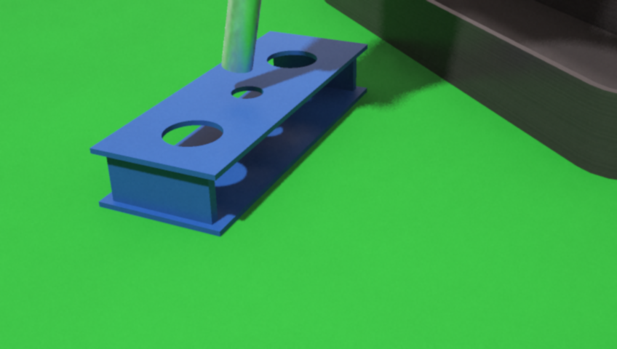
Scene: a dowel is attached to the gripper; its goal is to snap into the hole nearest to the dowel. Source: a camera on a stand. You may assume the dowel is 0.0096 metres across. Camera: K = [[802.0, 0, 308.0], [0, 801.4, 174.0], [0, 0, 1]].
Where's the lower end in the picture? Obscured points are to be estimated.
(237, 66)
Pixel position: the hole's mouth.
(247, 92)
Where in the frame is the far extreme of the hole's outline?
(246, 86)
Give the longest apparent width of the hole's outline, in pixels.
32 px
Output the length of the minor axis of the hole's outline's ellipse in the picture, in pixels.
12 px
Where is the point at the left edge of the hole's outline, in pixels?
(230, 93)
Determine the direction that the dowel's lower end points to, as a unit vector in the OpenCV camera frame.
[-0.15, 0.85, 0.50]
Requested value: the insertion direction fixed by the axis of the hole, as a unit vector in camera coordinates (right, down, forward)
[0.02, 0.88, 0.48]
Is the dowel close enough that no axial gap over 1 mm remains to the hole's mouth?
No
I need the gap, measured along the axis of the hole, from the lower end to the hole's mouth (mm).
8 mm
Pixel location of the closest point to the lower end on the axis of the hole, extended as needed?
(245, 67)
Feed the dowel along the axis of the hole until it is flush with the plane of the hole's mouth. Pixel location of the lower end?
(238, 91)
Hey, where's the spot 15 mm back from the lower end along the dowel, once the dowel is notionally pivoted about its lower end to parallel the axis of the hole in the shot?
(234, 18)
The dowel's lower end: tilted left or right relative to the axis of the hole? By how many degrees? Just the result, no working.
Left, 10 deg
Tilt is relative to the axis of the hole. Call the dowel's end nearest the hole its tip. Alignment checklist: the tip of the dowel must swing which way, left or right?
right
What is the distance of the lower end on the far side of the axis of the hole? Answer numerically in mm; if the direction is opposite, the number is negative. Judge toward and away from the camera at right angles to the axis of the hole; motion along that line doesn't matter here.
1
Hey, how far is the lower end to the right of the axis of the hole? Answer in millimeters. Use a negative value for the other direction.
-3
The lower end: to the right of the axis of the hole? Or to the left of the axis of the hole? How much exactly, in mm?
Left, 3 mm
